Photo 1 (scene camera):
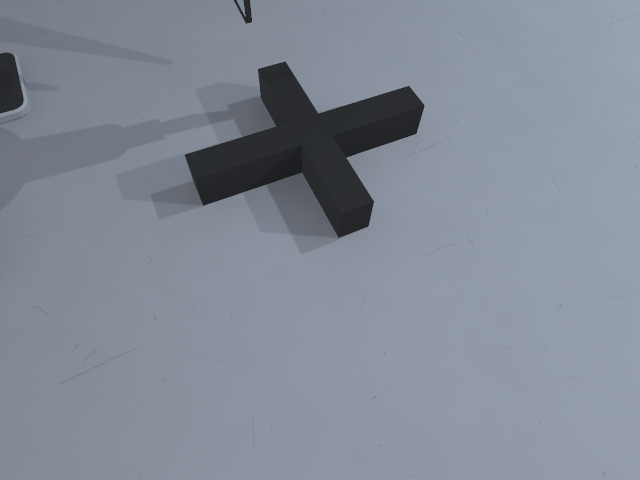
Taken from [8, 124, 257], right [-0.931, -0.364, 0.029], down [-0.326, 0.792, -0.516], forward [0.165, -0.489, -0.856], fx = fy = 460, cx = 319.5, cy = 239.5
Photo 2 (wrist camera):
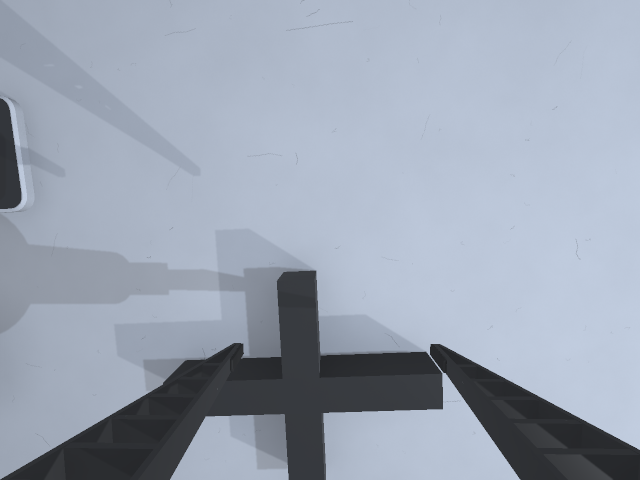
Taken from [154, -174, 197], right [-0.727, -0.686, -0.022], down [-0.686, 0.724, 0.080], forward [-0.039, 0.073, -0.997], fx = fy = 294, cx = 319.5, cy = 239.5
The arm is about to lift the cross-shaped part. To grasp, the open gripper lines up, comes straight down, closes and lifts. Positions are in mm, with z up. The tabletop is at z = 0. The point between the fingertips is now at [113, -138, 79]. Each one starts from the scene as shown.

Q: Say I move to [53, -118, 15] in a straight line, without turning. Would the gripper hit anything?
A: Yes.

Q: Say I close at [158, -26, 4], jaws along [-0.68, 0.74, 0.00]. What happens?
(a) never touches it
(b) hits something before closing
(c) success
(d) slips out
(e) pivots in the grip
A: a

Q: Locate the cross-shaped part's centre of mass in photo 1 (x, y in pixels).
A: [310, 143]
